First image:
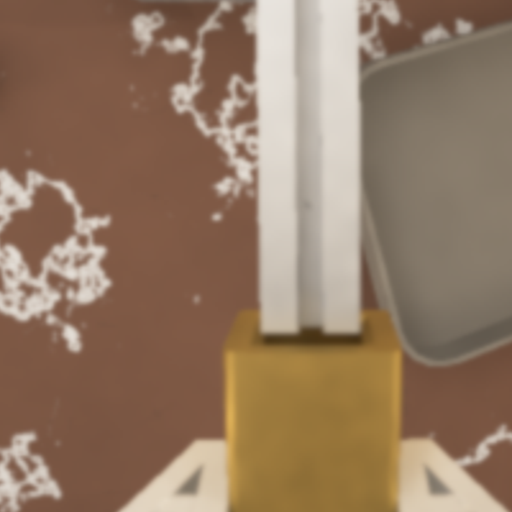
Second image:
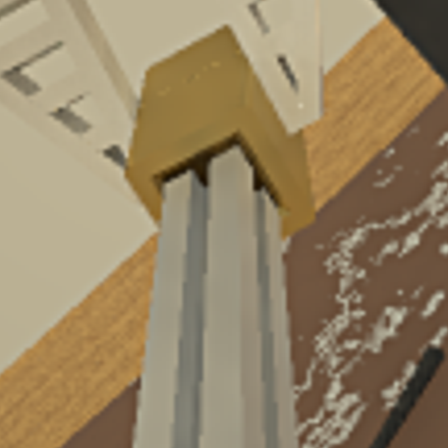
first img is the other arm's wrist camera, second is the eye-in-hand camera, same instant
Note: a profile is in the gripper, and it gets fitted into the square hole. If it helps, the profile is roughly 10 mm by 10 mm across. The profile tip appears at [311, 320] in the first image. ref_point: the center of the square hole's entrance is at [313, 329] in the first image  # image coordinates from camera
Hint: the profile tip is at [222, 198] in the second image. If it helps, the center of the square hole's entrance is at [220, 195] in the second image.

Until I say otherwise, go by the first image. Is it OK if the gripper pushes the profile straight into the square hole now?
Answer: Yes. It's lined up and straight, so push it straight in.
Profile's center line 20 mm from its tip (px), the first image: [309, 134]
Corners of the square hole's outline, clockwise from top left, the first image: [267, 317], [359, 316], [365, 342], [260, 342]
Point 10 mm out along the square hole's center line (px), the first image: [312, 238]
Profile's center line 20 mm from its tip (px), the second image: [220, 276]
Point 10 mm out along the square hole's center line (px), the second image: [219, 231]
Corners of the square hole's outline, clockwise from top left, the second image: [160, 180], [237, 140], [279, 210], [204, 248]
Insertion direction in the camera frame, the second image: [0.03, -0.26, 0.96]
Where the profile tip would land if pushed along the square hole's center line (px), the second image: [222, 194]
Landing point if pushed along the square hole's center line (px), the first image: [311, 329]
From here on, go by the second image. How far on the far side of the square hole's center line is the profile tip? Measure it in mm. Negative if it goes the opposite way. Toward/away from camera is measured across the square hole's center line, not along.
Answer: -0.1
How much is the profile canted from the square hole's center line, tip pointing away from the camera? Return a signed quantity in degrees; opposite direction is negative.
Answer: 0.1
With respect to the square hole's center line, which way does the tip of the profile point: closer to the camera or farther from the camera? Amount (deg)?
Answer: 0.1° farther
